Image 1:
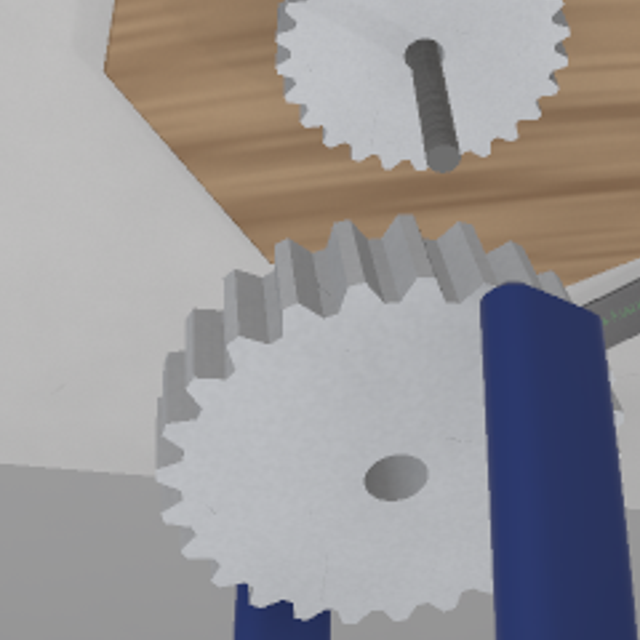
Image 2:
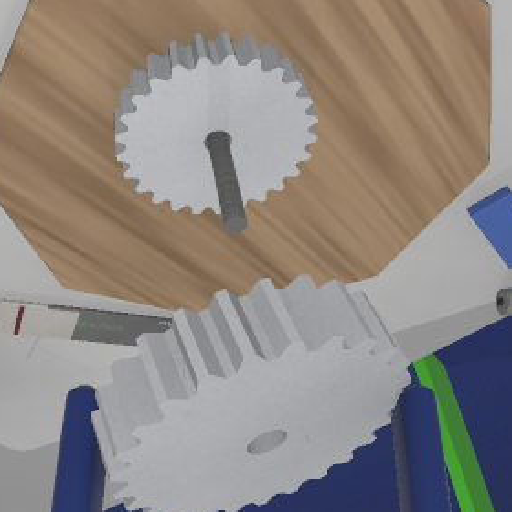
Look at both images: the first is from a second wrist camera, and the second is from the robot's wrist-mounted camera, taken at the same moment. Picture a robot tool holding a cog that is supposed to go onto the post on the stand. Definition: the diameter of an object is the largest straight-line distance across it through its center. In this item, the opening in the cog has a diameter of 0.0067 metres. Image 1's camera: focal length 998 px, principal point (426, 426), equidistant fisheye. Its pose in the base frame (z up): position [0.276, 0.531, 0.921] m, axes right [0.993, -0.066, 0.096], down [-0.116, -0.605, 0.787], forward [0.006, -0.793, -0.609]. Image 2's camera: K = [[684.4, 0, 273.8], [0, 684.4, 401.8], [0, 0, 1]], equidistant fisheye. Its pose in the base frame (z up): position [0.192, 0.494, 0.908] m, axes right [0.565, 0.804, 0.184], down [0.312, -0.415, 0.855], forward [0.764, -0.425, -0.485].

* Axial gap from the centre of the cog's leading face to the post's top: 45.7 mm
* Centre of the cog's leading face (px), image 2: (241, 384)
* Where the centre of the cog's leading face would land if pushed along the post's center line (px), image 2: (205, 192)
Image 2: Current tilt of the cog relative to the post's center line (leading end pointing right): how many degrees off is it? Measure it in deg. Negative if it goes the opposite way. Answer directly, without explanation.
-11
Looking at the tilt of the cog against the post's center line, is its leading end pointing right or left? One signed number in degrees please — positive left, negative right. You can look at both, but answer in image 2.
11
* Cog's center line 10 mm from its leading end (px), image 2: (264, 436)
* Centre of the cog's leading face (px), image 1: (380, 408)
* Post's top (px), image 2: (235, 225)
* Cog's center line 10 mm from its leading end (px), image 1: (394, 471)
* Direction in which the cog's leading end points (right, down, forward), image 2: [-0.37, -0.80, 0.47]
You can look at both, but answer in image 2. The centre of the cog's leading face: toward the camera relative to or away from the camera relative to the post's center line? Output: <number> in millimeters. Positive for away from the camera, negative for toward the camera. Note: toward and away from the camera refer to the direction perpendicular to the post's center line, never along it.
-11.1
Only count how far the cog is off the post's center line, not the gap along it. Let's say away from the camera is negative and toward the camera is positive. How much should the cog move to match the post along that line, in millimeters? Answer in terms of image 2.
-11.1 mm
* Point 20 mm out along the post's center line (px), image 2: (251, 297)
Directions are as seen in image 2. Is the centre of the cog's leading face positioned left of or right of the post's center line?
Left
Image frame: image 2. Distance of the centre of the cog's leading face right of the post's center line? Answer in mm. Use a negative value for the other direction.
-4.7
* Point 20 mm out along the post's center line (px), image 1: (460, 251)
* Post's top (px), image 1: (443, 159)
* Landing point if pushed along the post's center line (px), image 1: (359, 160)
